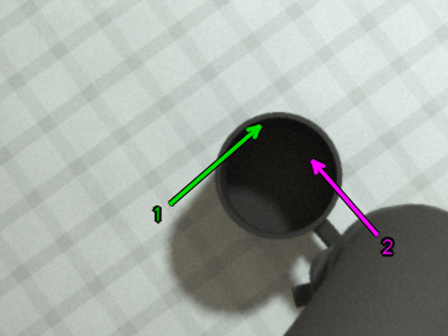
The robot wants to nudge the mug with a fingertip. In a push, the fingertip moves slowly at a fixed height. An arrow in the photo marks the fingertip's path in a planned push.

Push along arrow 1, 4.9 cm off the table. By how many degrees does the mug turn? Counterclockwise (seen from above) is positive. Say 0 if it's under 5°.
-53
